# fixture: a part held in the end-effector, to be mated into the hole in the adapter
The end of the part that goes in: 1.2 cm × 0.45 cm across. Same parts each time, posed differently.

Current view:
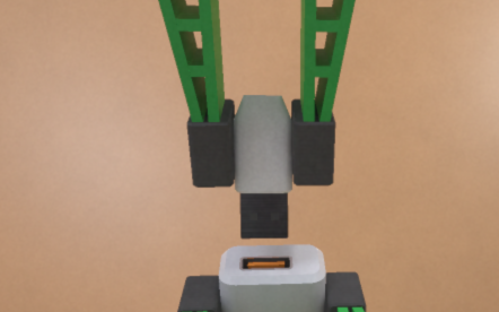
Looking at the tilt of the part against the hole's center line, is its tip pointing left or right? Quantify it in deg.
1° left
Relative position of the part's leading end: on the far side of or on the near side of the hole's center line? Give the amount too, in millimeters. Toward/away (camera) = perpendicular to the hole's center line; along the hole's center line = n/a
0.0 mm
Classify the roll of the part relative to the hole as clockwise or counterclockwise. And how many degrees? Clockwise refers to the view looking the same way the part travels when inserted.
0°
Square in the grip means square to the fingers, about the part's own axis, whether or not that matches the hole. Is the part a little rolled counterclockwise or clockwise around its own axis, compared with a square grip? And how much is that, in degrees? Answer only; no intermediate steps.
0°
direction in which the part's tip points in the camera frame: [-0.01, 0.98, 0.21]
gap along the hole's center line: 8.1 mm

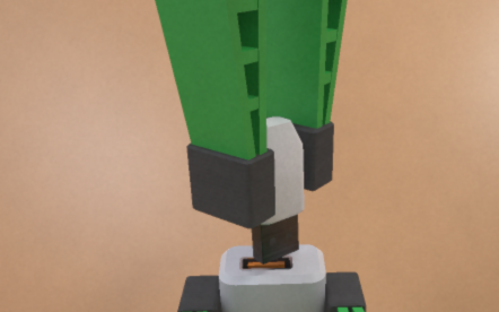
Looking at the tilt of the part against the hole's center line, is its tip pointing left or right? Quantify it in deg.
1° right
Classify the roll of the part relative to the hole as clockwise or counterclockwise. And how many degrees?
37° counterclockwise
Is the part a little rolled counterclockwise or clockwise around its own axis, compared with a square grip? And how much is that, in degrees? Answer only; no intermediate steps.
15° clockwise
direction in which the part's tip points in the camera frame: [0.01, 0.90, 0.43]
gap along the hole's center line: 2.7 mm

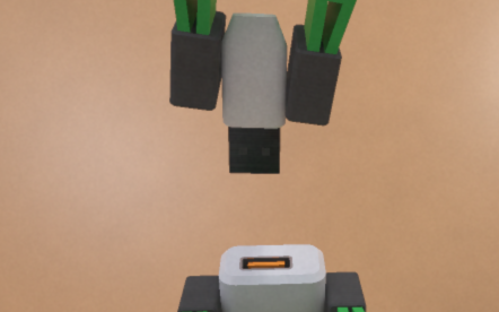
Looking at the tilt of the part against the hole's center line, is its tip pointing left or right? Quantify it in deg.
2° left
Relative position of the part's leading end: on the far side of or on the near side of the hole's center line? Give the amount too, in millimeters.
0.7 mm to the far side
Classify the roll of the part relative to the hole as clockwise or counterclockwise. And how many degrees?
0°
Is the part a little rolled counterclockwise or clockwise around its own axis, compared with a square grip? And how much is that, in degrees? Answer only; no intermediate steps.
1° clockwise
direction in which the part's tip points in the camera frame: [-0.05, 0.90, 0.44]
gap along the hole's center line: 26.4 mm

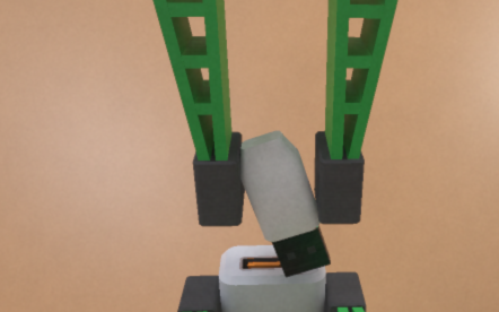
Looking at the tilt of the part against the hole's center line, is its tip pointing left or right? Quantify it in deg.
18° right
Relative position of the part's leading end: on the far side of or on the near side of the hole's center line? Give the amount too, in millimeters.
6.1 mm to the near side
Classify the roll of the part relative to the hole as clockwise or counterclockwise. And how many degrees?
0°
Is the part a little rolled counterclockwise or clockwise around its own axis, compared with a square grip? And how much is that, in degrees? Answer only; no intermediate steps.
1° clockwise
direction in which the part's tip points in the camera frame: [0.29, 0.84, 0.45]
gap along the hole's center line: 2.8 mm

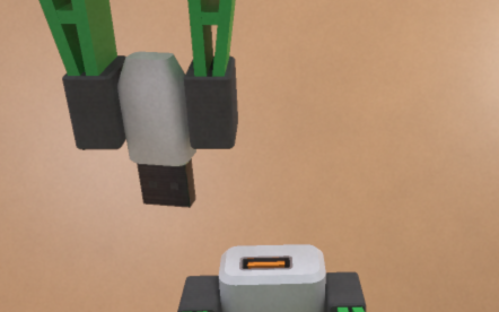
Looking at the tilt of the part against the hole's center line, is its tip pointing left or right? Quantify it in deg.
0°
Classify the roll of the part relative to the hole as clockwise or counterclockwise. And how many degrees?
12° clockwise
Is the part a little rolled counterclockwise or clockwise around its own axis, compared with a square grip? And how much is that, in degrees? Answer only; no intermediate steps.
12° clockwise
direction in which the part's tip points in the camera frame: [-0.01, 0.86, 0.50]
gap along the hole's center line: 18.3 mm

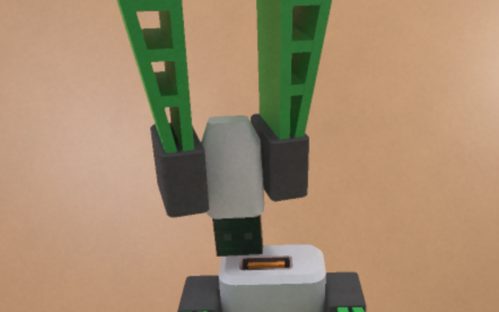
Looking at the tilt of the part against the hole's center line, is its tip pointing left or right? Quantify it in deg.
2° right
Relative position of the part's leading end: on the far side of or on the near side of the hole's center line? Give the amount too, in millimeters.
1.3 mm to the far side
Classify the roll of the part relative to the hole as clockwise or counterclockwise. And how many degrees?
0°
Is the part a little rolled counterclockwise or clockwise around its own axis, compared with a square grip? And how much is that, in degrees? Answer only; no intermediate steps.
18° clockwise
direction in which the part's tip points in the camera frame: [0.02, 0.90, 0.43]
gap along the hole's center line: 3.0 mm

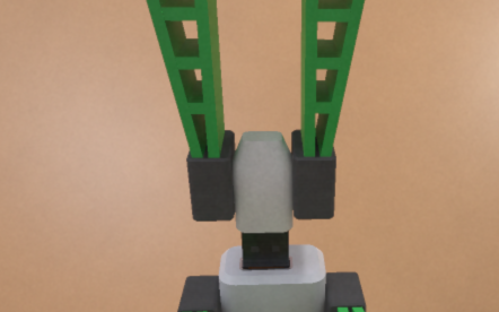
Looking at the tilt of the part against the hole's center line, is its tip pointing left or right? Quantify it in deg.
0°
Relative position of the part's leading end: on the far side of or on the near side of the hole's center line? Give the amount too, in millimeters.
0.0 mm
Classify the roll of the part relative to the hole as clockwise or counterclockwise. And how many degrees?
0°
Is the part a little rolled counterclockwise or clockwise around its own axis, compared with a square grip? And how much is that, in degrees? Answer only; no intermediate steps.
0°
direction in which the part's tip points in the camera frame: [-0.02, 0.86, 0.50]
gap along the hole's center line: 0.2 mm

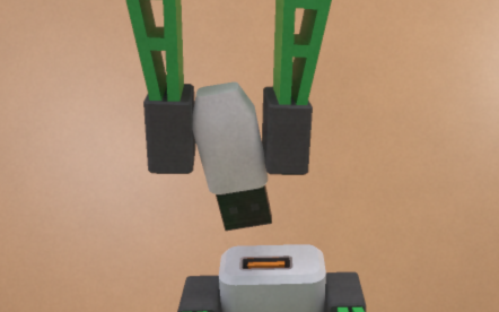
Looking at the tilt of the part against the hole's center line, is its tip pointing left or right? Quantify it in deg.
9° right
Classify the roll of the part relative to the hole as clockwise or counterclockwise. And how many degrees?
1° counterclockwise
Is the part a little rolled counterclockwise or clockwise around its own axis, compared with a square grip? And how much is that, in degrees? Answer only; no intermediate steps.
3° clockwise
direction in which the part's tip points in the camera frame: [0.13, 0.82, 0.55]
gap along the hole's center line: 12.1 mm
